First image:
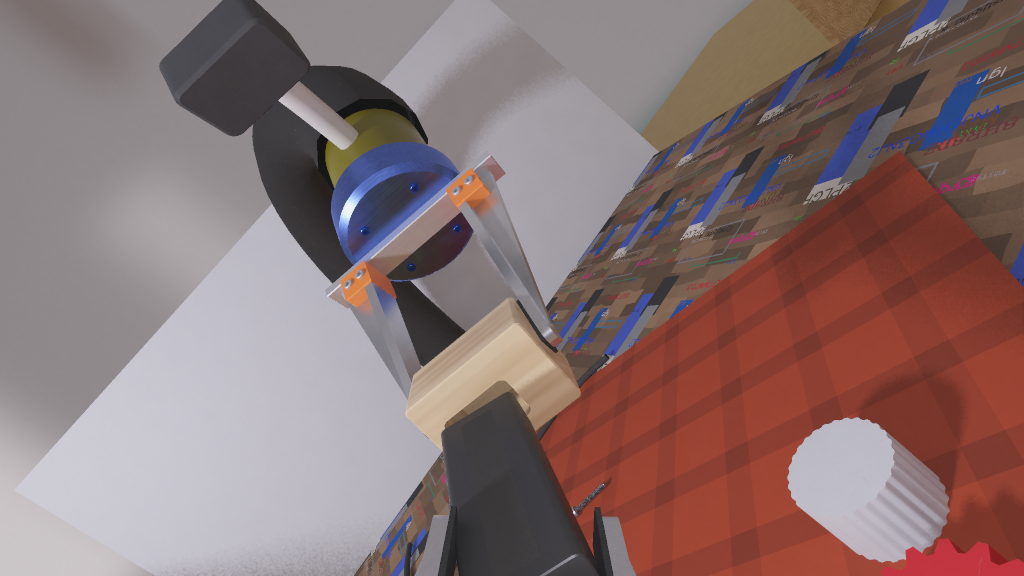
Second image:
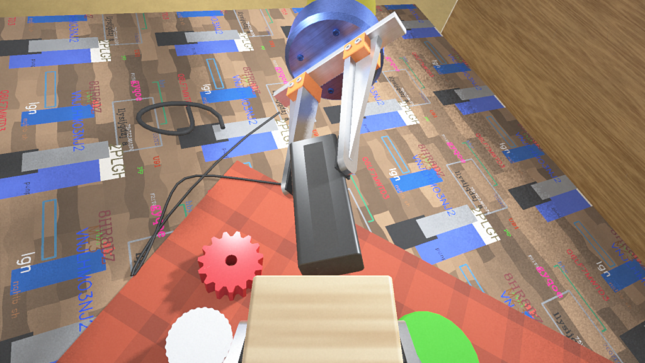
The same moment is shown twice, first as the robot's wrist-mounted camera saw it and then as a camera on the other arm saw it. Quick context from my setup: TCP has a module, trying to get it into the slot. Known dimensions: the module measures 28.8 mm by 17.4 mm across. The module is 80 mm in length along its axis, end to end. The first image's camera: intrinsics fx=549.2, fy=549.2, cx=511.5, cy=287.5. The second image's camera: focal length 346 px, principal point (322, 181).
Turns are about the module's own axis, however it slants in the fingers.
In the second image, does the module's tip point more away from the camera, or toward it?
toward
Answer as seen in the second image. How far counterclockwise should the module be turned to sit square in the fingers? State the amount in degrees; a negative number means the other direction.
29
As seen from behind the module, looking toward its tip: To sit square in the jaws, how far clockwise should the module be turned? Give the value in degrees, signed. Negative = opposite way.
29
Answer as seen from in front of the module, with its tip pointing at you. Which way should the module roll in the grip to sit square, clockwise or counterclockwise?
counterclockwise
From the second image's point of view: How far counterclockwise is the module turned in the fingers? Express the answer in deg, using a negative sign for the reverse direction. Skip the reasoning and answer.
-29
